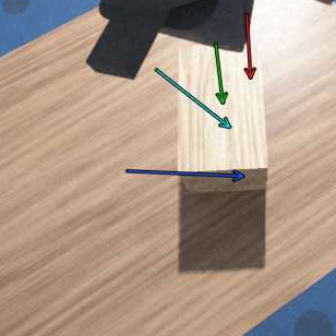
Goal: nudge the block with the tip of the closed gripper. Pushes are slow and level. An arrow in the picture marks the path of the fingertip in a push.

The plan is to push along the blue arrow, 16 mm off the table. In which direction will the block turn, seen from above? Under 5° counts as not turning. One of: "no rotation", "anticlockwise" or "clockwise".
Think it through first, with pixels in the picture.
The push goes from (127, 171) to (242, 176).
In the picture, it goes mostly right.
The center of mass is at (223, 119). Projected to the push's height, it's at (224, 124).
The push's line passes below the center of mass.
Pushing right, below the center of mass, turns it counterclockwise.
Answer: anticlockwise
